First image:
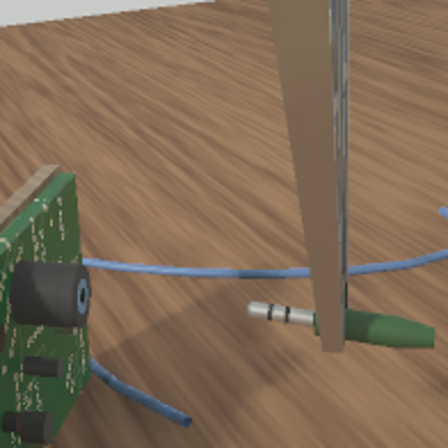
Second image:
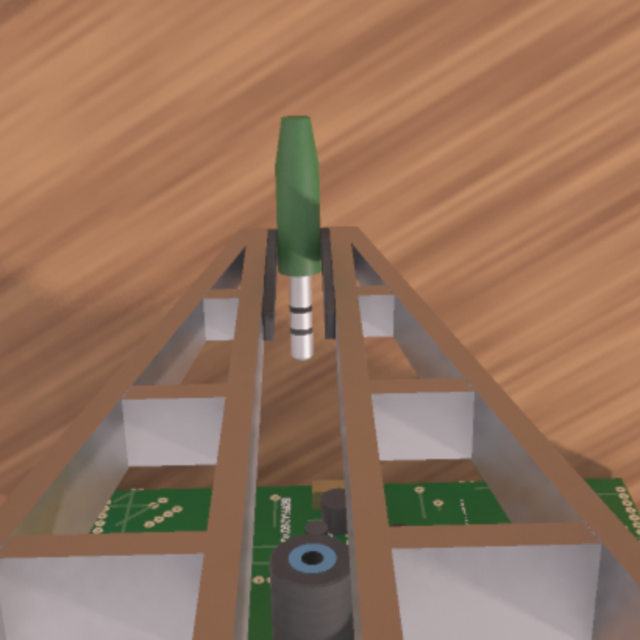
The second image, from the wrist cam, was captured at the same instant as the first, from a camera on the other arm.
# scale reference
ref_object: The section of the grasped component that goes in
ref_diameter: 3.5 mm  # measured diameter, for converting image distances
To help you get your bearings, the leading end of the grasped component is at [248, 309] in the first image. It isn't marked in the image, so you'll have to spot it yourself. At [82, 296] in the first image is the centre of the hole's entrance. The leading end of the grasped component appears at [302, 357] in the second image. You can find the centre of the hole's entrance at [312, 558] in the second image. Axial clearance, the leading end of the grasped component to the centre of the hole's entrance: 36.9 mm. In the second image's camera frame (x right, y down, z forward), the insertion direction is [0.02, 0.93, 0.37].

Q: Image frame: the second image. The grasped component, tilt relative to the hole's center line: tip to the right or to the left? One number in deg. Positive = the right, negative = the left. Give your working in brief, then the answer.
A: Tip at [302, 357]
30 mm back along its center line: [297, 166]
If it were straight, that would be at [297, 171]
The difference has a component of 0.1 px to the left
At about 6.85 px/mm, that's 0.1 / 6.85 = 0.0 mm
Its back end leans asin(0.0 / 30) = 0° that way
Answer: 0

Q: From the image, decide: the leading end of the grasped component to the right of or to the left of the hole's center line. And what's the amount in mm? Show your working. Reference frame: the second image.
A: Tip at [302, 357], hole at [312, 558]
Gap along the axis ≈ 36.9 mm
Pushed straight in, it lands at [307, 555]
Its miss has a component of 5.3 px to the left
Scale that way ≈ 5.99 px/mm
Offset = 5.3 / 5.99 = 0.9 mm
Answer: 0.9 mm left

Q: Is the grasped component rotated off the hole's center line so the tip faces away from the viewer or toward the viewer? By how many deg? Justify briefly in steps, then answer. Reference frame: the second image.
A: If it were straight, the grasped component would be seen about 64° from end-on
It's seen about 69° from end-on
Its back end leans 69 - 64 = 5° away from the viewer, so its tip points toward the viewer
Answer: 5 deg toward

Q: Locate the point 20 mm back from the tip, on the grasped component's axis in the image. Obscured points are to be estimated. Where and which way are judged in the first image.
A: [345, 324]

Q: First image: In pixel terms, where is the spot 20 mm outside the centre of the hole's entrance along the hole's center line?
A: [169, 301]

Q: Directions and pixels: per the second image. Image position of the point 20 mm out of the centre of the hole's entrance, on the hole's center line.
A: [310, 454]

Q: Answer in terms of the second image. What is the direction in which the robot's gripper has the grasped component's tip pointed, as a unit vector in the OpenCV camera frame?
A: [0.02, 0.96, 0.27]

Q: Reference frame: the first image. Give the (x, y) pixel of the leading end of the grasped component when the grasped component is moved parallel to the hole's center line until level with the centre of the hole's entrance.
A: [83, 298]
